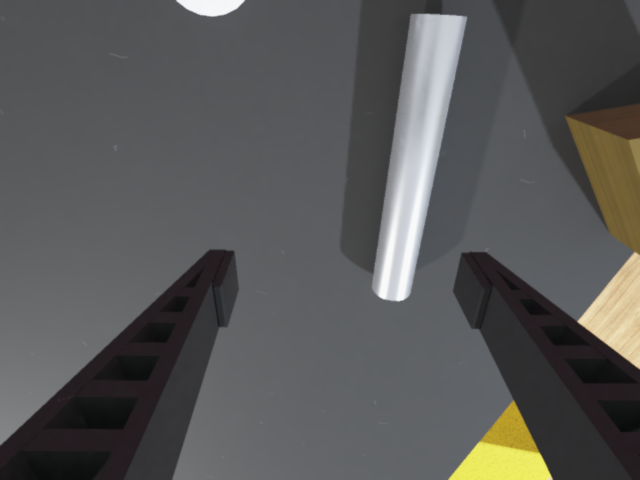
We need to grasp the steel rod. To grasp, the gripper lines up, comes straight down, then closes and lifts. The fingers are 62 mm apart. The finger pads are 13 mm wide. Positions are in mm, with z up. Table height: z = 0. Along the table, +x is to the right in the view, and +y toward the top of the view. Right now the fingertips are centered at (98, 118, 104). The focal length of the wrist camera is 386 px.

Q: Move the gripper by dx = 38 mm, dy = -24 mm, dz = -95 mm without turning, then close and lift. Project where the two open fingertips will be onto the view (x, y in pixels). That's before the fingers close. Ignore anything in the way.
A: (347, 207) and (464, 208)

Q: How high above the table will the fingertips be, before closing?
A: 9 mm

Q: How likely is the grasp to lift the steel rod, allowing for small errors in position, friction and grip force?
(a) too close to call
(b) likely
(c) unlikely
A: b

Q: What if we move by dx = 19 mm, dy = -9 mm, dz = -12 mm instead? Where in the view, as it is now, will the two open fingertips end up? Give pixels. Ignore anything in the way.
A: (306, 271) and (499, 273)

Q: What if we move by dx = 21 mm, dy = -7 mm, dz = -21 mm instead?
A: (312, 252) and (494, 254)

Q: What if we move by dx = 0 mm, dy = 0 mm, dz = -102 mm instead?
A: (274, 158) and (394, 160)

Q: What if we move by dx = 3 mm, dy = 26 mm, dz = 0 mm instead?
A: (237, 183) and (486, 185)
